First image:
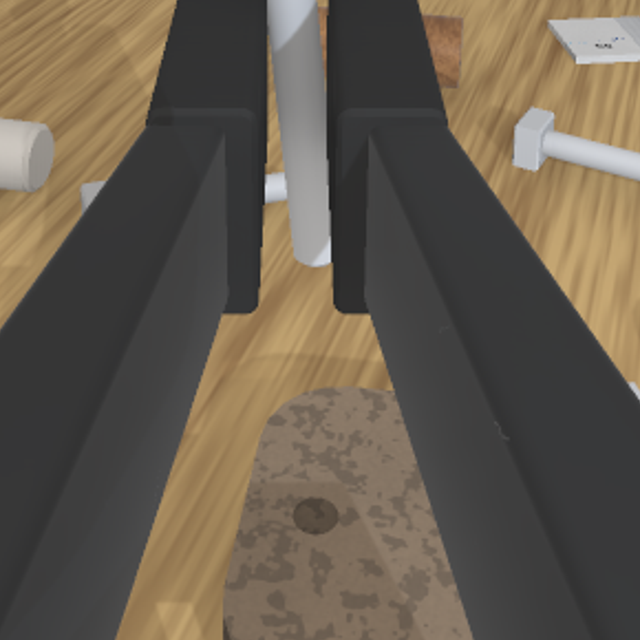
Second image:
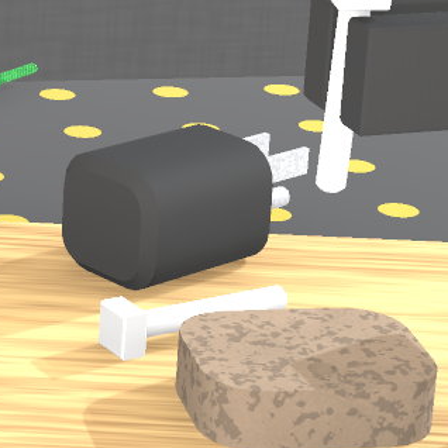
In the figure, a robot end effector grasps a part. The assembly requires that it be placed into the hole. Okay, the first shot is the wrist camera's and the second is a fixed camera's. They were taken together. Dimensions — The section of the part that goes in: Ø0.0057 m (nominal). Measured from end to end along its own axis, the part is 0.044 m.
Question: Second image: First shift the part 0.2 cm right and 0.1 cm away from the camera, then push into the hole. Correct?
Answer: No. Swing the part's top 3° left and 5° away from the camera, pivoting on its tip. Then make that move, and slide it straight in.
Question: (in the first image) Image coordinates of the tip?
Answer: (318, 257)
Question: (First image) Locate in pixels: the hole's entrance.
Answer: (315, 515)
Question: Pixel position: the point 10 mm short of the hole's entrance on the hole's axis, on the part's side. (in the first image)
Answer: (316, 453)
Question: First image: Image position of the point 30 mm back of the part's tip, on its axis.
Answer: (293, 26)
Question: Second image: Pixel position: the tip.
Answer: (330, 188)
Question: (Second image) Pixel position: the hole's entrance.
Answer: (322, 368)
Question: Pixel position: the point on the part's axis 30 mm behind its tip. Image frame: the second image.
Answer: (350, 42)
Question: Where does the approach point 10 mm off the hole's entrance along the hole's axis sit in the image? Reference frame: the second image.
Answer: (326, 321)
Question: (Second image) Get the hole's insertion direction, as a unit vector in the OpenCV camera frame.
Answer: [-0.03, 0.95, 0.32]
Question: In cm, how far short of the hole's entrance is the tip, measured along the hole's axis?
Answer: 3.8 cm
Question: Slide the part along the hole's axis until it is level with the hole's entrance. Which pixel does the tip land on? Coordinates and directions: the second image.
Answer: (314, 369)
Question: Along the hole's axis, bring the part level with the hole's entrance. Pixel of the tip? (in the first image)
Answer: (315, 504)
